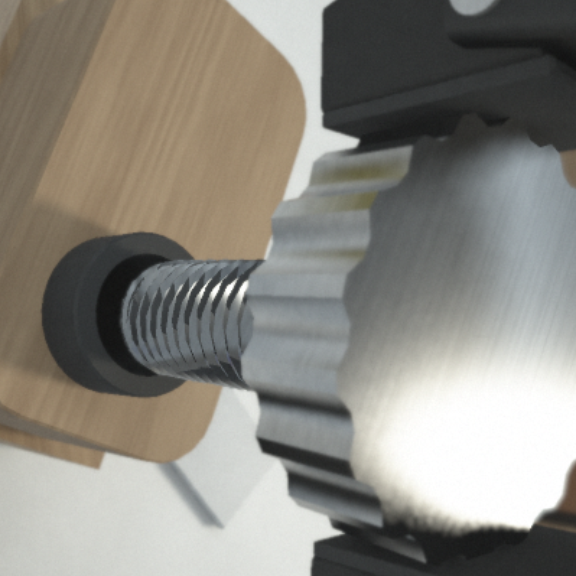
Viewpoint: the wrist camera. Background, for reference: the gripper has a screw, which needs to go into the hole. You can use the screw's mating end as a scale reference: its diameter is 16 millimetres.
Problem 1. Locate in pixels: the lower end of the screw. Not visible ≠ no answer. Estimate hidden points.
(169, 318)

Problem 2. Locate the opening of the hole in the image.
(150, 315)

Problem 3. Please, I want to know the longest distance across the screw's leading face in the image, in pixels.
105

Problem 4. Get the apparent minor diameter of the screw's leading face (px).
90

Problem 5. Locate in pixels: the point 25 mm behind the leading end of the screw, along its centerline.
(286, 327)

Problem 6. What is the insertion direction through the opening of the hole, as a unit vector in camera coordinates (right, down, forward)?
[-0.72, -0.03, 0.69]

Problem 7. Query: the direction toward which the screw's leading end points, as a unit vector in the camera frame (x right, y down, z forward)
[-0.66, -0.08, 0.74]

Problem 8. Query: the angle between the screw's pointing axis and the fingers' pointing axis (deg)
5

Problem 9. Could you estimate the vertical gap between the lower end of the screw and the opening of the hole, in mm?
3.3

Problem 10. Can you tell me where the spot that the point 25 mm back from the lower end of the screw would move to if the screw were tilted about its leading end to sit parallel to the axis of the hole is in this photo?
(298, 317)

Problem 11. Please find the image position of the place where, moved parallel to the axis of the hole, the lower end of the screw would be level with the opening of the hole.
(155, 318)

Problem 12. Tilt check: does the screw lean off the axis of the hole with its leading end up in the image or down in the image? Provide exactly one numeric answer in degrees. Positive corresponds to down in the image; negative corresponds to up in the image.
-3

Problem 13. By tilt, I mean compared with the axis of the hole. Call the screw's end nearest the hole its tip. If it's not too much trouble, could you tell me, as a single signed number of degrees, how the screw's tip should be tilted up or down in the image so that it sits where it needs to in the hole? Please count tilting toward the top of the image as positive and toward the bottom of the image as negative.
-3°

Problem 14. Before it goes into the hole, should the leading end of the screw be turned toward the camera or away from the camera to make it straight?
toward

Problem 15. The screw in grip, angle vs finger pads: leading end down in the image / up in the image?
Up

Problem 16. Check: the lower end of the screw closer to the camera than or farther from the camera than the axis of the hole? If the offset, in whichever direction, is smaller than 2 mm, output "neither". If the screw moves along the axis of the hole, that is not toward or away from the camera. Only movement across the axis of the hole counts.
neither

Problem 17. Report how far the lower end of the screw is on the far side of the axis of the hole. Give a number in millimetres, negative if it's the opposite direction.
0.8
